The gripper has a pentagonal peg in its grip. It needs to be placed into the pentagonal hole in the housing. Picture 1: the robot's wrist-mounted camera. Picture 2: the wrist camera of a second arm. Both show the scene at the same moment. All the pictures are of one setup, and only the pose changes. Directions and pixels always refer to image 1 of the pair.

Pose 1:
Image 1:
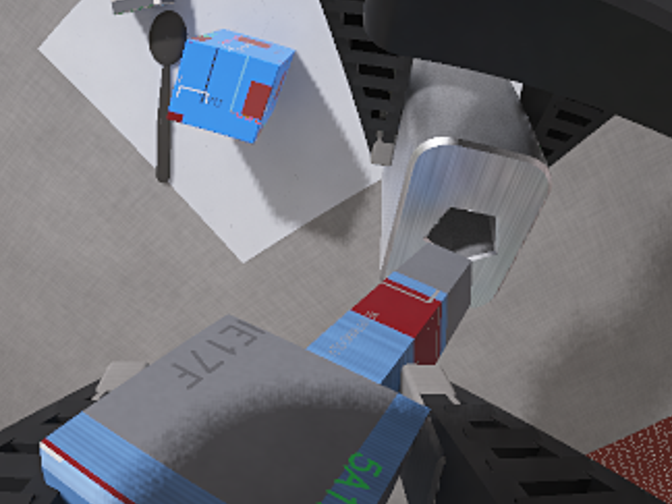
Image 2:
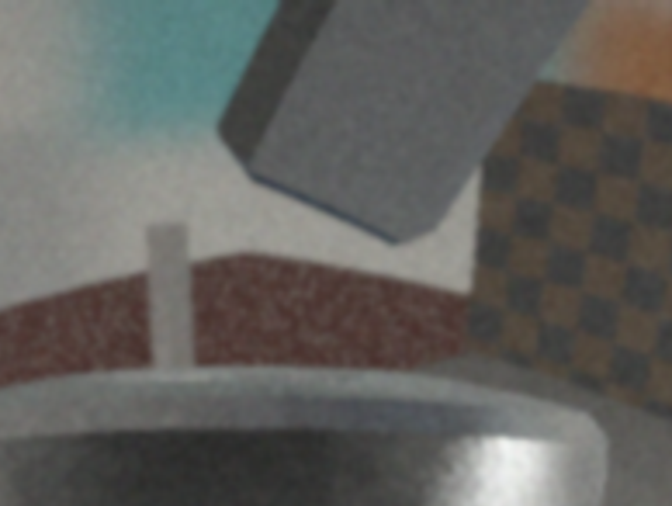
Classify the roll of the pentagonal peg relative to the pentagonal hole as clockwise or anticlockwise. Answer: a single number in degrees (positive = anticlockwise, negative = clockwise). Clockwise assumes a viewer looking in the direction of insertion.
0

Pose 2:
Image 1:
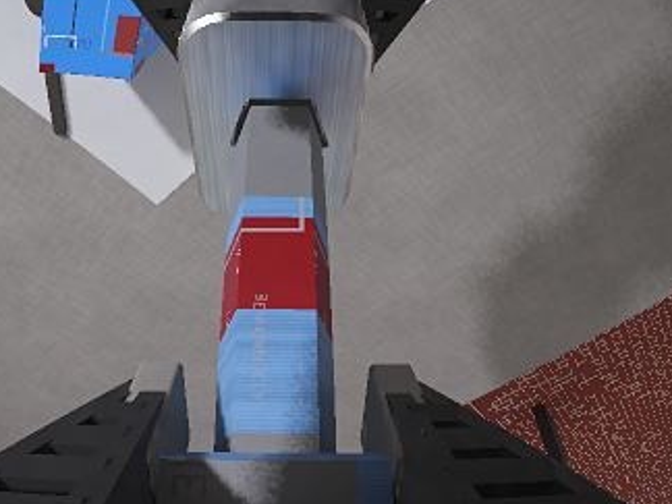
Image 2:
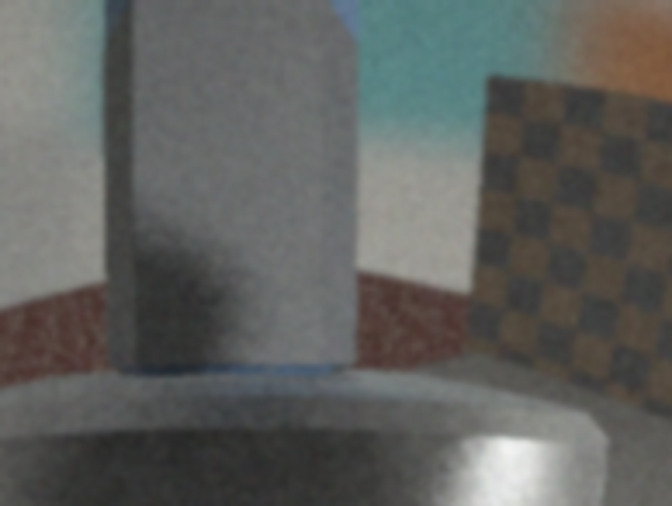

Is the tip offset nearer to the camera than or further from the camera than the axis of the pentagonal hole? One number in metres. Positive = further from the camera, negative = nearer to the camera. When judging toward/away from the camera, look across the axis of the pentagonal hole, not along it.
0.0000

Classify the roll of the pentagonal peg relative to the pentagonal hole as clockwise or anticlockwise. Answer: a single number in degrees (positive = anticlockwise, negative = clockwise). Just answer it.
0

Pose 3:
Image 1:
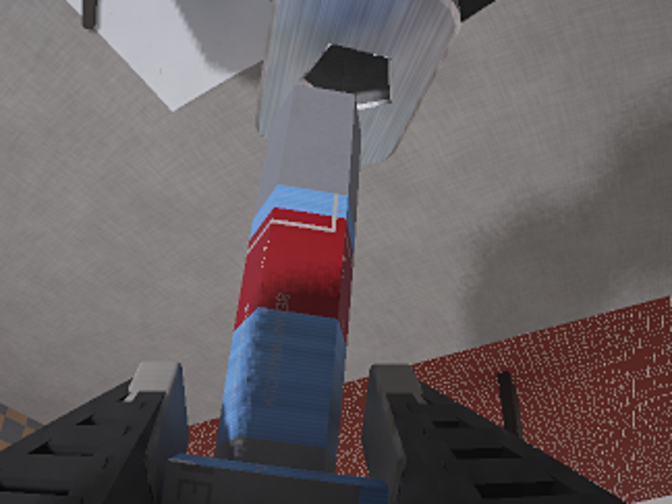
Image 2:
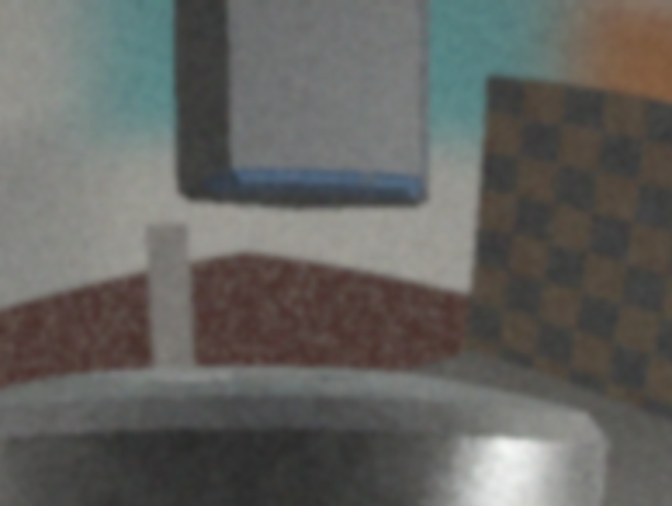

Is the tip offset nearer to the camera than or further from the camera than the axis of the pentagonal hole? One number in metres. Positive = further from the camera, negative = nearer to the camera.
-0.0008

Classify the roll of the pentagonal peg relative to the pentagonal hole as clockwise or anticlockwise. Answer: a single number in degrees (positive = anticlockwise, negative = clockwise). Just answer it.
+3

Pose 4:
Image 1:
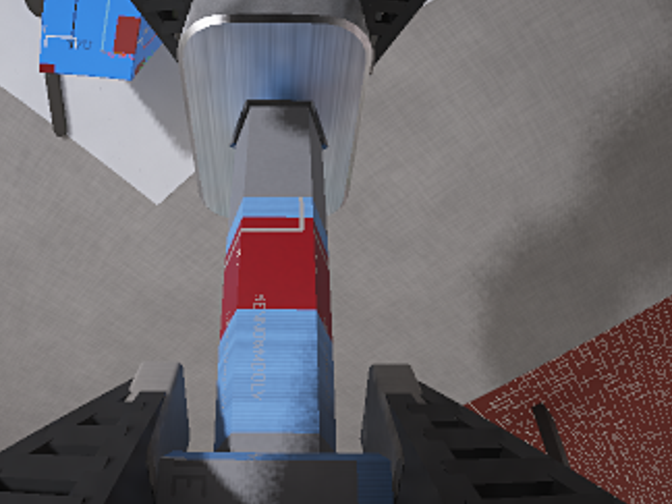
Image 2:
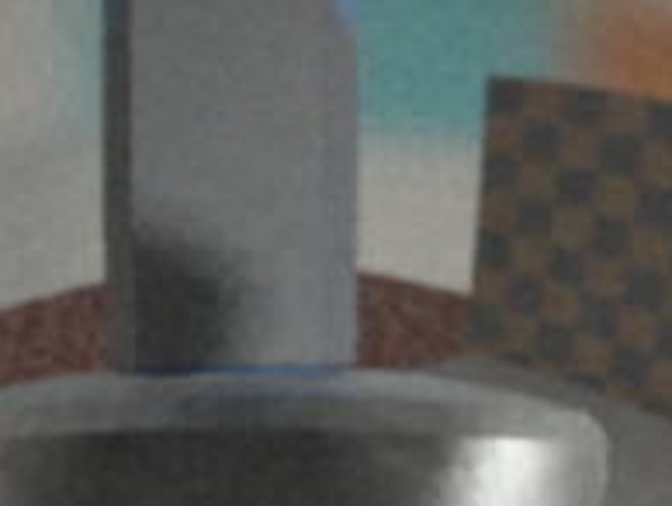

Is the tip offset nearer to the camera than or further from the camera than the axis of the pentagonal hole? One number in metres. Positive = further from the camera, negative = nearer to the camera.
-0.0003

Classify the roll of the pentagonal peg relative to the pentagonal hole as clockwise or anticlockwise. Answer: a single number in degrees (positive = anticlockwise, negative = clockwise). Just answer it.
0

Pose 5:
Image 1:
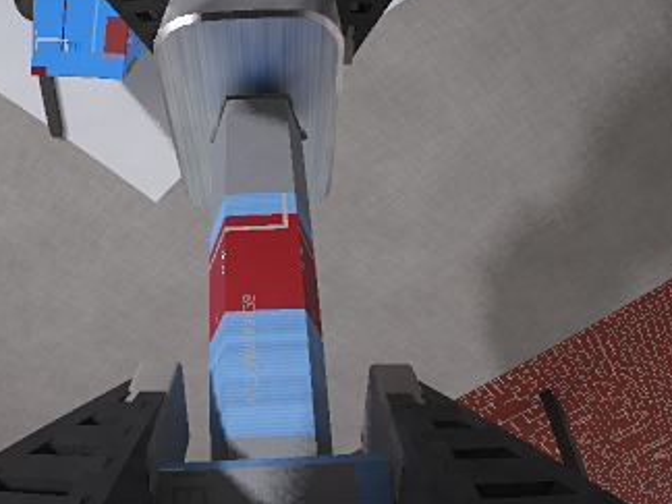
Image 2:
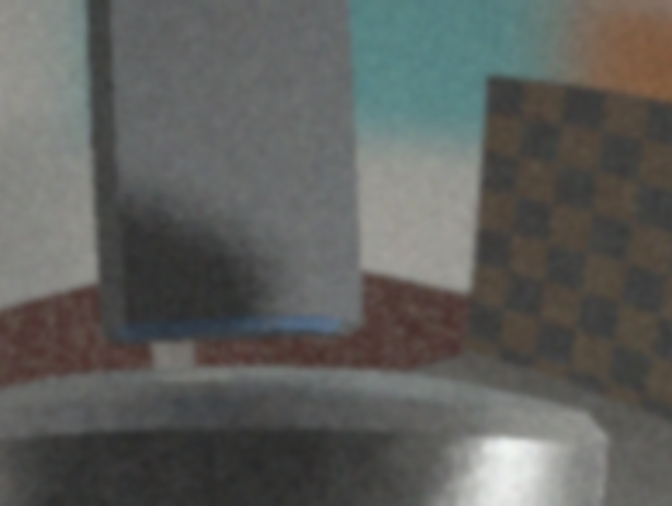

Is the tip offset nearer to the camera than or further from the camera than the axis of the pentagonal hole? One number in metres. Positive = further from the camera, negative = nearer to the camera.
-0.0024

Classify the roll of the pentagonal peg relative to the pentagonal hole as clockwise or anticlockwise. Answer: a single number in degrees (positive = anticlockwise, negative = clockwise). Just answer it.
-1
